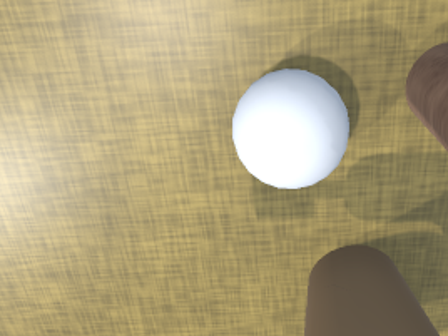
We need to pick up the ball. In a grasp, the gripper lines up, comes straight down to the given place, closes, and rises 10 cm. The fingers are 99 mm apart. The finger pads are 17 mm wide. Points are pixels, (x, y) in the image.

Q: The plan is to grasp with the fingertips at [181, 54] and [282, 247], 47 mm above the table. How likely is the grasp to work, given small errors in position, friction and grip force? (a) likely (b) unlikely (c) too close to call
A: b
